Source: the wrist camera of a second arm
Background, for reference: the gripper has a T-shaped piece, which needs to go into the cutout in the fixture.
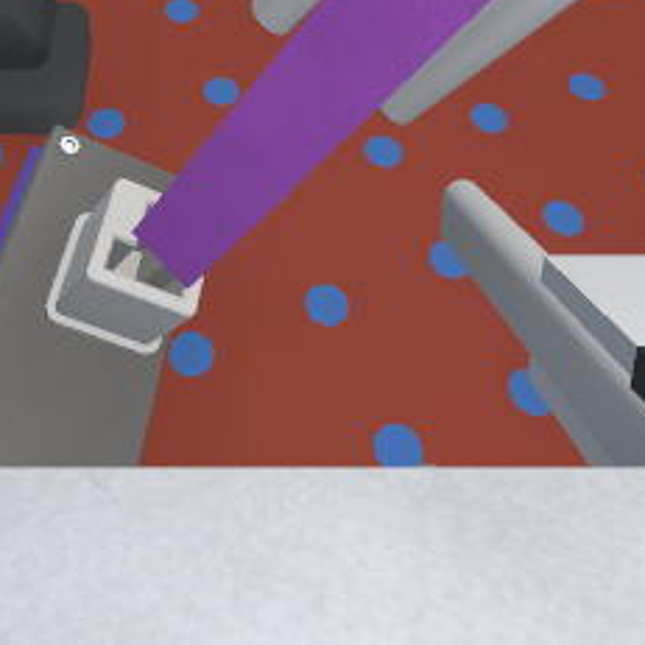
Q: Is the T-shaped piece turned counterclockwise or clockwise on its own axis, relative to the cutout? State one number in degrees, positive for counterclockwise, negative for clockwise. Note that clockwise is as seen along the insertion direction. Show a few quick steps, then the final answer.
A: Across its tip, its midline runs from x=154, y=211 to x=208, y=266
Matched to the cutout, that would run from x=146, y=224 to x=214, y=253
So it's rolled about 28° clockwise
Answer: -28
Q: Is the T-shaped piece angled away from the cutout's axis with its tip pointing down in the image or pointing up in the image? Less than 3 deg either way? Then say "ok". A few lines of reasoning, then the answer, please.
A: Tip at x=181, y=239
50 mm back along its center line: x=318, y=91
If it were straight, that would be at x=307, y=126
The difference has a component of 41.3 px up in the image
At about 5.43 px/mm, that's 41.3 / 5.43 = 7.6 mm
Its back end leans asin(7.6 / 50) = 9° that way, so its tip points down in the image
Answer: Down
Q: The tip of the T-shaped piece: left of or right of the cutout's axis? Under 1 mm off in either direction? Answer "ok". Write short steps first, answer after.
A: Tip at x=181, y=239, cutout at x=155, y=245
Gap along the axis ≈ 11.0 mm
Pushed straight in, it lands at x=161, y=256
Its miss has a component of 6.5 px right
Scale that way ≈ 4.32 px/mm
Offset = 6.5 / 4.32 = 1.5 mm
Answer: Right
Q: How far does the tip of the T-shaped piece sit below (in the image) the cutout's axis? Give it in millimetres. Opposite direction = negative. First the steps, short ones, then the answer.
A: Tip at x=181, y=239, cutout at x=155, y=245
Gap along the axis ≈ 11.0 mm
Pushed straight in, it lands at x=161, y=256
Its miss has a component of 10.5 px down in the image
Scale that way ≈ 4.33 px/mm
Offset = 10.5 / 4.33 = 2.4 mm
Answer: +2.4
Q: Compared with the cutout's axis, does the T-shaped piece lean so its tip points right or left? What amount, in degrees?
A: Left, 4 deg
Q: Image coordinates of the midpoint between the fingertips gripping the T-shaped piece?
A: x=336, y=49
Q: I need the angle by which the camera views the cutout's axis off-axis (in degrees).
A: 29 deg
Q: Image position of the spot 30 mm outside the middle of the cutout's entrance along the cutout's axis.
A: x=213, y=190
